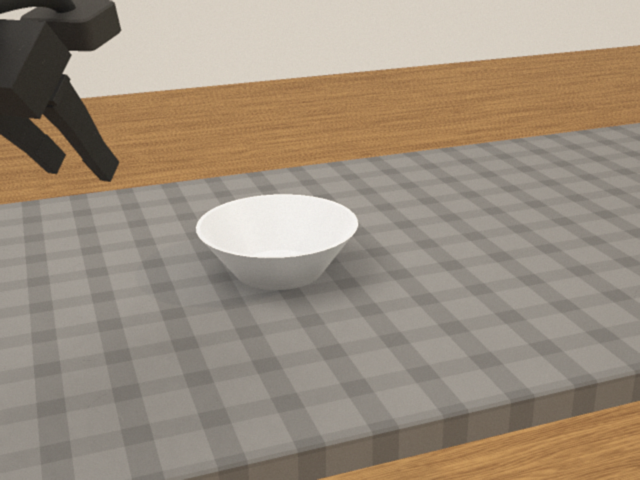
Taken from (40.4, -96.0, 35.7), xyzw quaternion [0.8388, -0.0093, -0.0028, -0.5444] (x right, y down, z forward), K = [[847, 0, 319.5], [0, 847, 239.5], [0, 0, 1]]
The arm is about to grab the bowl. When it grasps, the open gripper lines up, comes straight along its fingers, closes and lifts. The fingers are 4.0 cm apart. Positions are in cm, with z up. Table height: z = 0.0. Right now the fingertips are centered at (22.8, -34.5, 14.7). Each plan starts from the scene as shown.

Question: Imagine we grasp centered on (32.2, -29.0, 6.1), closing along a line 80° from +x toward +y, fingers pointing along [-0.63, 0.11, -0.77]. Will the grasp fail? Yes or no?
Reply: Yes

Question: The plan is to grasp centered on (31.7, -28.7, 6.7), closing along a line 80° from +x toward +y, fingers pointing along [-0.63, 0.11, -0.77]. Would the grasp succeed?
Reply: No

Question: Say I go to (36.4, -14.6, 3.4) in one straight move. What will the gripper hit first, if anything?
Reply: The bowl
